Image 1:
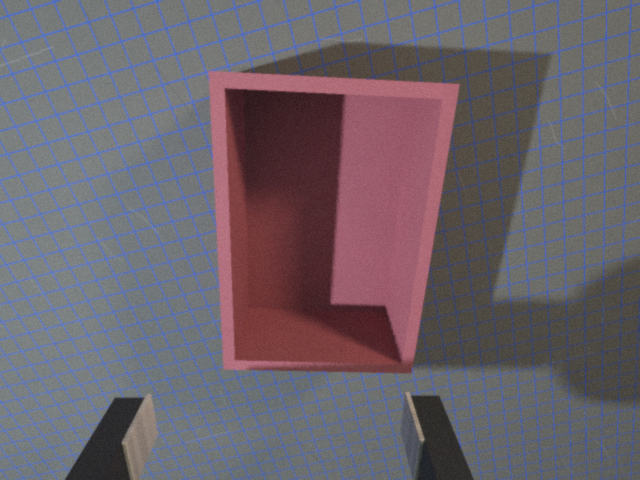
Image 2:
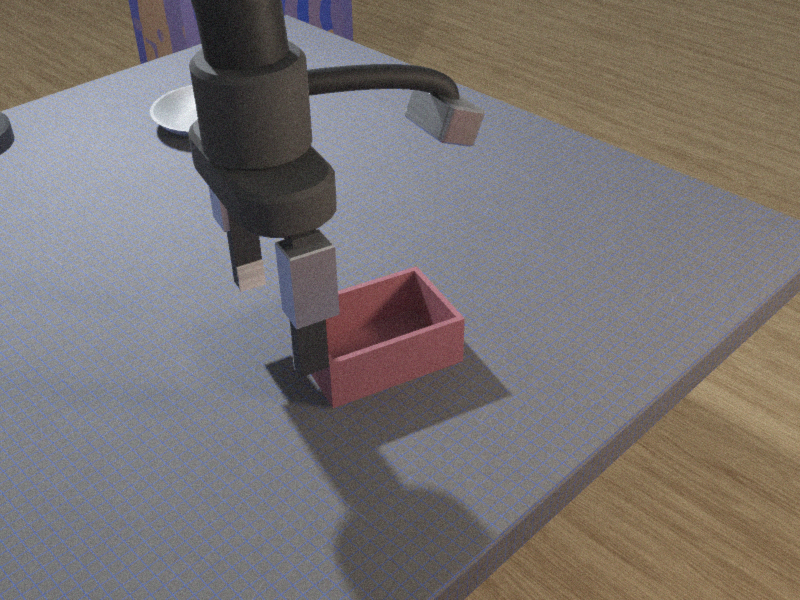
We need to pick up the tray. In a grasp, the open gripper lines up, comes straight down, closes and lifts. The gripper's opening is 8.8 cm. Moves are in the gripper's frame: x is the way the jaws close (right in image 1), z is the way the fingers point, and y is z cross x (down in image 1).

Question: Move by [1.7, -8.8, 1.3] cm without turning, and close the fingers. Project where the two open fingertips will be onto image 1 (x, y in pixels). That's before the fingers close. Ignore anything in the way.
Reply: [186, 157] and [473, 160]

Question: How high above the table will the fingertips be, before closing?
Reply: 2.9 cm

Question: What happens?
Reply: It's held firmly, and lifts cleanly.
